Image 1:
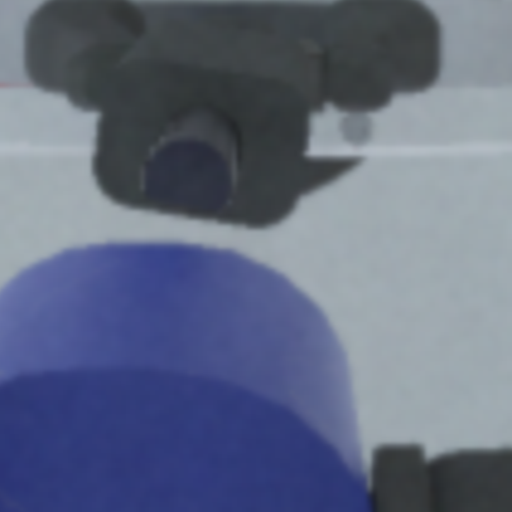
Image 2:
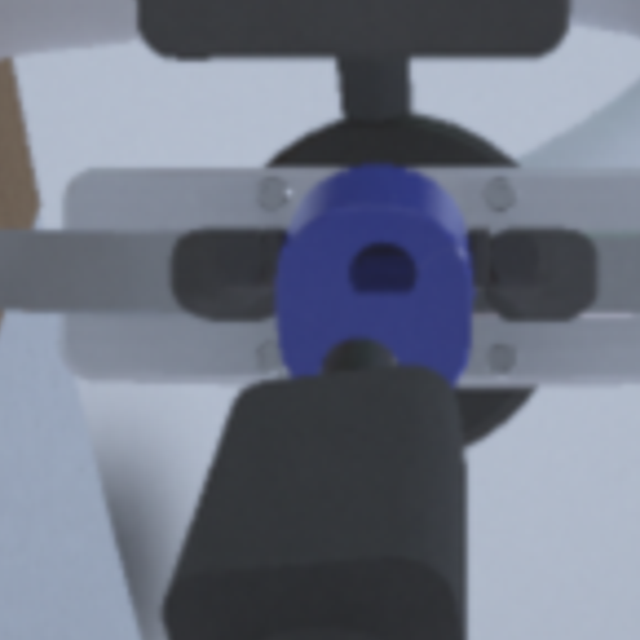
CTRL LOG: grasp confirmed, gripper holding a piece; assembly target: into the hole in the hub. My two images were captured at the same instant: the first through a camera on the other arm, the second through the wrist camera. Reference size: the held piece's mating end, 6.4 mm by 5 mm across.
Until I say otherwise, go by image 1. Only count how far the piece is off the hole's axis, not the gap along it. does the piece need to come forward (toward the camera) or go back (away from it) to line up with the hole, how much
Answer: back, 1.7 mm
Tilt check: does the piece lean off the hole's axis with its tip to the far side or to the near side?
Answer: Near side
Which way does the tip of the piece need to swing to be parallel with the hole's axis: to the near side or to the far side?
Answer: Far side
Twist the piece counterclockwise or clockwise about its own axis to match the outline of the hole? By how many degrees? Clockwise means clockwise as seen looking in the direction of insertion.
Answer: Clockwise, 9°
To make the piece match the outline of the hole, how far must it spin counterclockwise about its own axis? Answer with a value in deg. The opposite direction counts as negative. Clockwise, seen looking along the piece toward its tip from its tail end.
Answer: -9
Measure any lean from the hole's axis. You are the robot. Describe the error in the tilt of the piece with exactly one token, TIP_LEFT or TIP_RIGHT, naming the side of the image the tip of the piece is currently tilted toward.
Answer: TIP_LEFT
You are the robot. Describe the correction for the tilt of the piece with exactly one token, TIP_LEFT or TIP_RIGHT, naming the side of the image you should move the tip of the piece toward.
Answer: TIP_RIGHT
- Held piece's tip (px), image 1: [187, 181]
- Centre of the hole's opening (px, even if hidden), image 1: [137, 369]
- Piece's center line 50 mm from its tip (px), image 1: [228, 67]
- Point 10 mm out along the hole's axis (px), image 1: [152, 299]
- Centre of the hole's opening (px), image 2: [382, 274]
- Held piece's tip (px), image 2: [360, 372]
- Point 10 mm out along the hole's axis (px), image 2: [380, 308]
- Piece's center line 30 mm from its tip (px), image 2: [325, 589]
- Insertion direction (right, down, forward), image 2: [0.01, -0.19, 0.98]
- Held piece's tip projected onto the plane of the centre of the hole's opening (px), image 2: [371, 260]
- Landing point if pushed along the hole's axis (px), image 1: [160, 343]
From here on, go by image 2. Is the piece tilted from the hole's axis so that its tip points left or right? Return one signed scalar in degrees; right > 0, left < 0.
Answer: 2
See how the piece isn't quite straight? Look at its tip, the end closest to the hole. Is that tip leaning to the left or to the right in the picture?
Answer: Right
